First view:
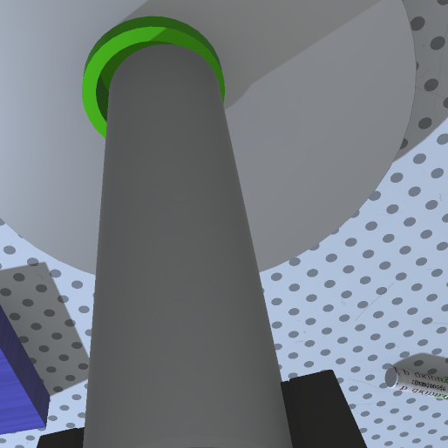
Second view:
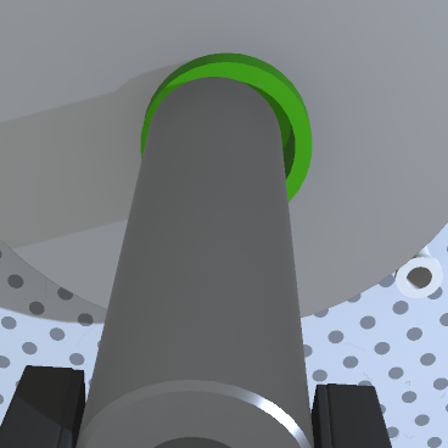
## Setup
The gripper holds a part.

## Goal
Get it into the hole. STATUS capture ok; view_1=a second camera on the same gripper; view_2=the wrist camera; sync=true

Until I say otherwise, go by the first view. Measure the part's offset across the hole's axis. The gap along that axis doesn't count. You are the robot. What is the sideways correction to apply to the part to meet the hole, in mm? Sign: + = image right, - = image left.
-3.2 mm
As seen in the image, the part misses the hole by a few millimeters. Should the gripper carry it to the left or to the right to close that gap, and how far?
To the left, 3.2 mm
